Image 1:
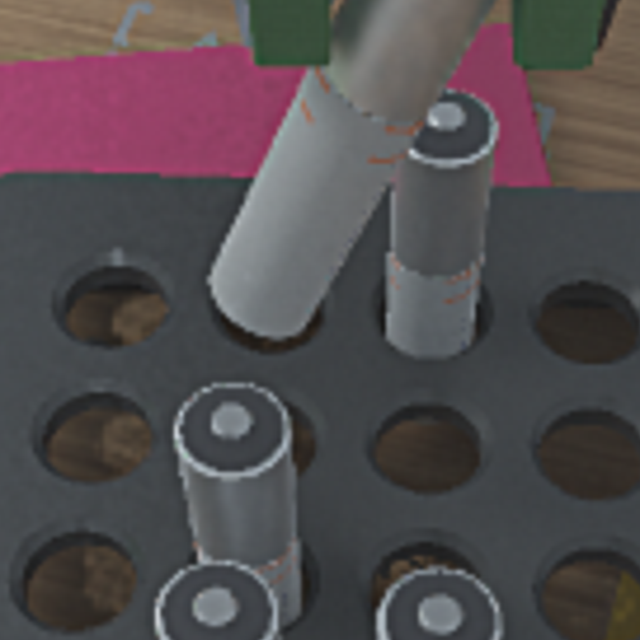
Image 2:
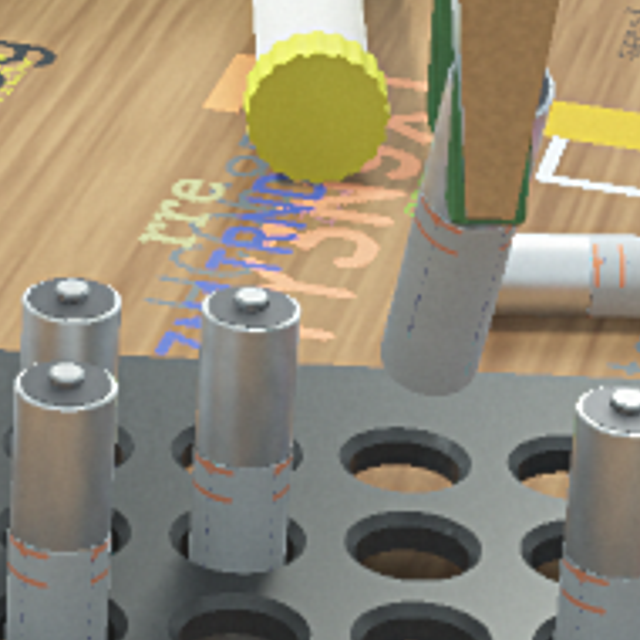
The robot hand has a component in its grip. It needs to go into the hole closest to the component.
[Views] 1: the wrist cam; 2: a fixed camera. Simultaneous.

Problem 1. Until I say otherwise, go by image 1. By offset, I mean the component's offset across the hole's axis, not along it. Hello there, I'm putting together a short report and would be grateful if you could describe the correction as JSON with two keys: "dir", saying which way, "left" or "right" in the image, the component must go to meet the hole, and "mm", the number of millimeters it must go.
{"dir": "left", "mm": 1.0}
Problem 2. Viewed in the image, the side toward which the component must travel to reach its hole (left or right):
Left
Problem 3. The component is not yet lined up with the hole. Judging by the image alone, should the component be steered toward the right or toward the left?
Toward the left
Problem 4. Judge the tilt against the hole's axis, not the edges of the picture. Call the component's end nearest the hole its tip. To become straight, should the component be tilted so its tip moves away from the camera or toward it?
It should be tilted so its tip moves away from the camera.
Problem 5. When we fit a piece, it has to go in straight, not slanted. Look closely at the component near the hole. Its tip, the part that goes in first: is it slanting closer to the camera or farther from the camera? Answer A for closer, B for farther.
A
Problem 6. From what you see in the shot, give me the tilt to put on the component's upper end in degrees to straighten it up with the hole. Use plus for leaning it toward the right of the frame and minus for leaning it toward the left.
-24.4°
